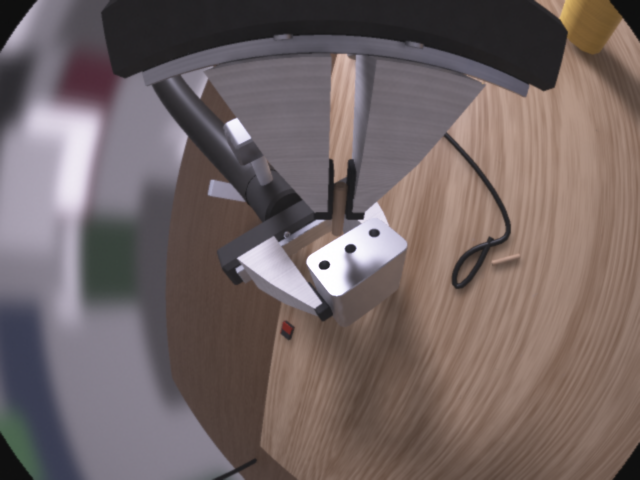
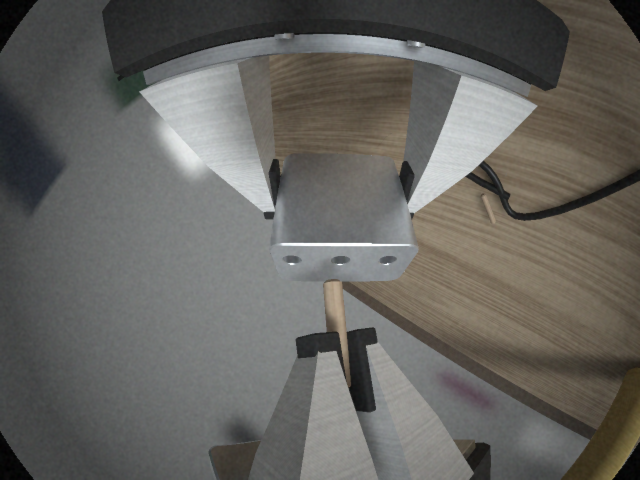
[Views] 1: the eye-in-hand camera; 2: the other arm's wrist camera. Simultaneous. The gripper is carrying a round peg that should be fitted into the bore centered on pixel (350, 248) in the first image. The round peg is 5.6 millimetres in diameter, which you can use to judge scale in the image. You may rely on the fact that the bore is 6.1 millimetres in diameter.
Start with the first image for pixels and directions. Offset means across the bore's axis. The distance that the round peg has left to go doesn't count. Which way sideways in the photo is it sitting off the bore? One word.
left
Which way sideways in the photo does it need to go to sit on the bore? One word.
right
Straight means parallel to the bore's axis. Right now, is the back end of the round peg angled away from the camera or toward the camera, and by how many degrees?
Toward the camera, 7 degrees
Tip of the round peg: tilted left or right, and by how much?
Left by 9°
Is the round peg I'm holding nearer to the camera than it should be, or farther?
It's farther than it should be.
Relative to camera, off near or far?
Far
